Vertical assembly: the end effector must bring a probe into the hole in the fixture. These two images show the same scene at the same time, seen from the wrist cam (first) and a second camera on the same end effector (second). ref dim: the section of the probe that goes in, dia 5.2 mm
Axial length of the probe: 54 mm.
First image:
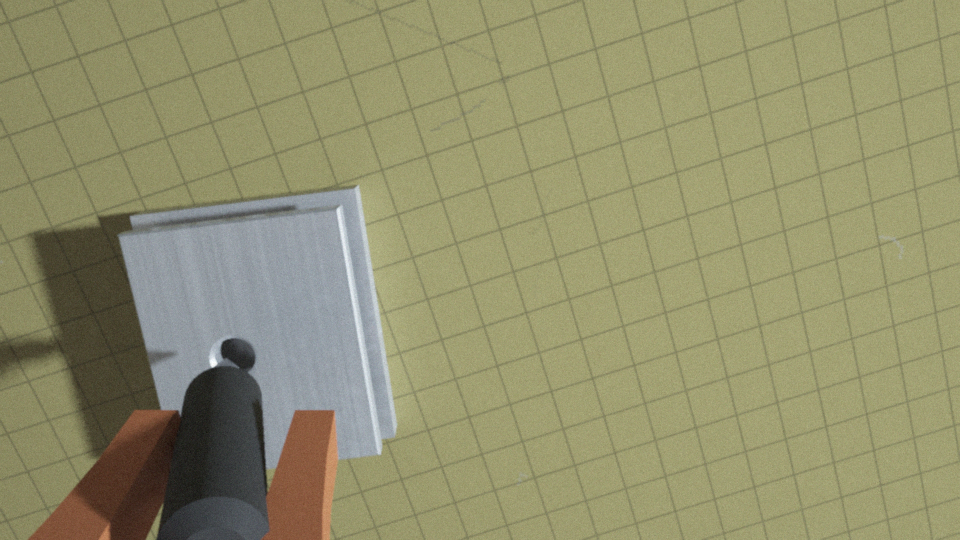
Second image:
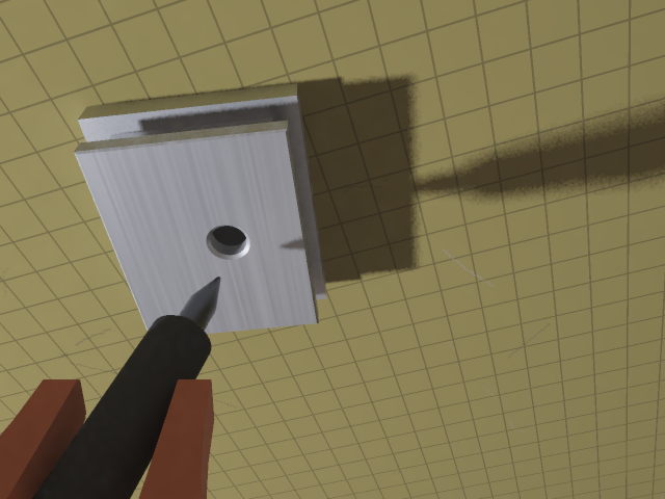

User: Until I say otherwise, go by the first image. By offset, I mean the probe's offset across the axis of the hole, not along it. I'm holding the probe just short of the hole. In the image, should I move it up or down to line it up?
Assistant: down

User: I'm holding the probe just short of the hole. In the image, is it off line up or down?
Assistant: up

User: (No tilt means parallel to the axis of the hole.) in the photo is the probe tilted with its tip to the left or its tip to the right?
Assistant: left
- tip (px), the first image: [226, 360]
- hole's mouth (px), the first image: [234, 358]
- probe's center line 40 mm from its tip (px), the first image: [218, 483]
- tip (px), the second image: [219, 278]
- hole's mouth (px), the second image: [228, 242]
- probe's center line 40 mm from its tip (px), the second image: [107, 458]
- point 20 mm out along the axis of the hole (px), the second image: [215, 312]
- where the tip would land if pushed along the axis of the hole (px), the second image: [223, 253]
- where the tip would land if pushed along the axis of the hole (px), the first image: [239, 344]
